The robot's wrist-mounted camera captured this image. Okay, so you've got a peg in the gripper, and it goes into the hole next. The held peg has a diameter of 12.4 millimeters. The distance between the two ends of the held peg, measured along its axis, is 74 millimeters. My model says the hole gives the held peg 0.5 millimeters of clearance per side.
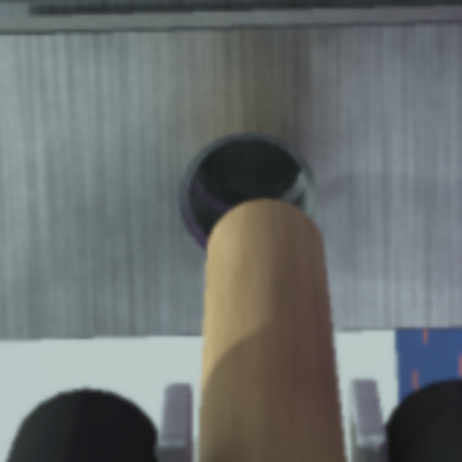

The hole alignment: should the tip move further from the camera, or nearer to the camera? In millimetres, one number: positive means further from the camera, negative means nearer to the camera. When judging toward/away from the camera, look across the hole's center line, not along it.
-2.0
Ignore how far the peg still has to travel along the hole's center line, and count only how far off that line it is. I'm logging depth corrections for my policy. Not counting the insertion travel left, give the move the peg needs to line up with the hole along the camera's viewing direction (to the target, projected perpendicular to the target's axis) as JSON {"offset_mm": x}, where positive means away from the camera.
{"offset_mm": -2.0}
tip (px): (266, 255)
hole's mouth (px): (248, 198)
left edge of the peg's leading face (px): (207, 257)
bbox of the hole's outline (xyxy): [188, 141, 308, 255]
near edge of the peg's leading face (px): (264, 199)
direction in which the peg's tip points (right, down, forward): [-0.02, -0.26, 0.97]
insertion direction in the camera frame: [-0.03, -0.26, 0.97]
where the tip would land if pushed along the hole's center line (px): (264, 215)
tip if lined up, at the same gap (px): (249, 238)
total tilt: 0.3°
